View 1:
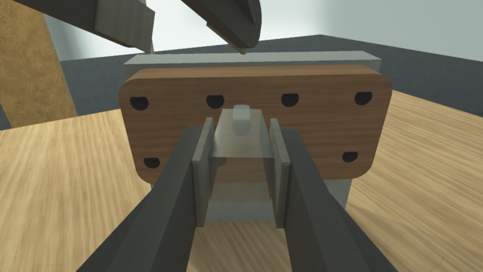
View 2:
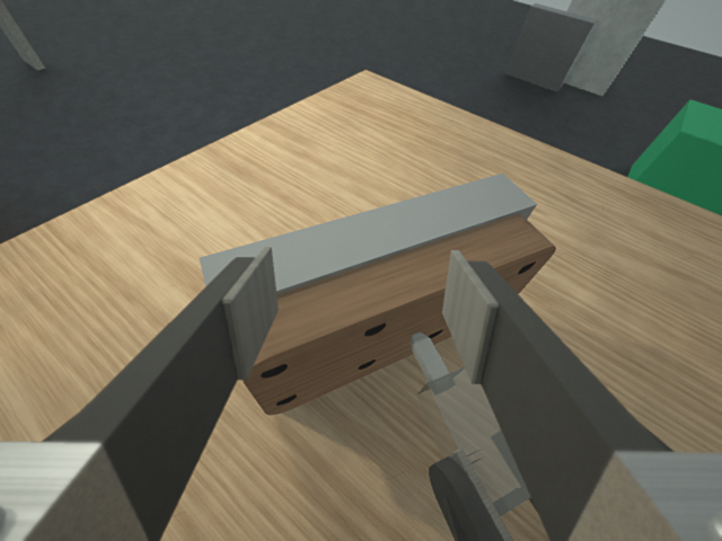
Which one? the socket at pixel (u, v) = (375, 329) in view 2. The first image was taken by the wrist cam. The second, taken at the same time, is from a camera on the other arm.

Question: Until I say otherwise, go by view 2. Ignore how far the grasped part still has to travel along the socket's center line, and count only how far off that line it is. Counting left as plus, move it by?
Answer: 12 mm
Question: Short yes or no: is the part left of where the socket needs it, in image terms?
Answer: No
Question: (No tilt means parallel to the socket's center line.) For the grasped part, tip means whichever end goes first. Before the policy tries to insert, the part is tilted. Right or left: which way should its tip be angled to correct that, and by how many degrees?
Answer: Left, 3 degrees
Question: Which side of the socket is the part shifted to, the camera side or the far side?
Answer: The far side, 5 mm.
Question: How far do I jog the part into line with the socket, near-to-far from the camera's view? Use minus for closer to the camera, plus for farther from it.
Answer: -5 mm
